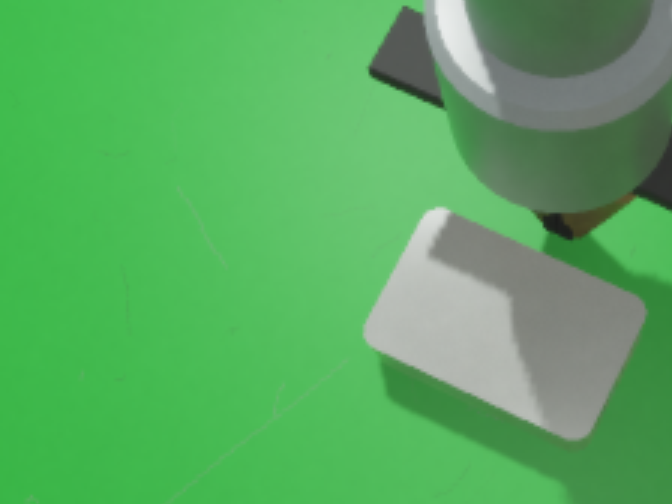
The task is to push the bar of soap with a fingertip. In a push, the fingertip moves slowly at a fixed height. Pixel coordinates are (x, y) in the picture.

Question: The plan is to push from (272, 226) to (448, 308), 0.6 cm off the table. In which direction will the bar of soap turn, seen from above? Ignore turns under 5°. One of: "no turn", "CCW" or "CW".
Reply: no turn
